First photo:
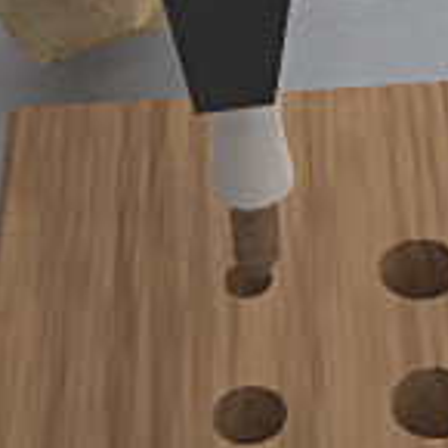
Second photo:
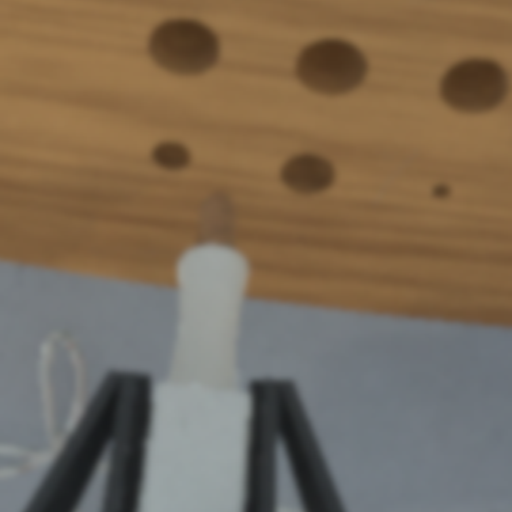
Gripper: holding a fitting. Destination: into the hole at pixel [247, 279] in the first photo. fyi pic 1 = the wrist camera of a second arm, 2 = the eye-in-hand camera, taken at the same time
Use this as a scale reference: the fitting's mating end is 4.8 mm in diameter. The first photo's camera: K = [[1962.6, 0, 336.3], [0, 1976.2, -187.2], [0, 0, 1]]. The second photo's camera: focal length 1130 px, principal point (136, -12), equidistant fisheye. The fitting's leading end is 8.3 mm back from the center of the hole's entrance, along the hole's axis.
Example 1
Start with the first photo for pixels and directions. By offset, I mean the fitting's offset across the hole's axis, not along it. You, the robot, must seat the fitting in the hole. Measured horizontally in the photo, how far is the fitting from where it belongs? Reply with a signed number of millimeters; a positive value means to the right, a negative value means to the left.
+1.2 mm
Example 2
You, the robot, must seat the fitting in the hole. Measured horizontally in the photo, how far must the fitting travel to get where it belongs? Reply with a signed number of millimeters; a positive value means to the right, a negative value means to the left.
-1.2 mm
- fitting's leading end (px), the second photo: (219, 198)
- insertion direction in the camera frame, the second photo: [0.14, -0.56, 0.82]
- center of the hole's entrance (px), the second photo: (171, 156)
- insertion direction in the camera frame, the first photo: [0.04, 0.86, 0.52]
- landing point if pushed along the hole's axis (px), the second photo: (224, 154)
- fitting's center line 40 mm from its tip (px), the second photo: (194, 466)
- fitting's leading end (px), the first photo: (258, 268)
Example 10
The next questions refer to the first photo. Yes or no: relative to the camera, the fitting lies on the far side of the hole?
No
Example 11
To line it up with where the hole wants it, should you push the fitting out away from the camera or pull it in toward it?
Push out
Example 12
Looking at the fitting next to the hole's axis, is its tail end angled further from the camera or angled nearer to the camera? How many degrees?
nearer, 1 degree
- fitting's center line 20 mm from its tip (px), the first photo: (245, 117)
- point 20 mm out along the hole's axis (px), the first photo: (235, 133)
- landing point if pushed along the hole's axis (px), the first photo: (263, 327)
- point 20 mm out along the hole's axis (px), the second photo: (152, 266)
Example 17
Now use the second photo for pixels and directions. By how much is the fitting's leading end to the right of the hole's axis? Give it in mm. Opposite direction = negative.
7.0
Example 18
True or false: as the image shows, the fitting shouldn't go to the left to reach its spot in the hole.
False
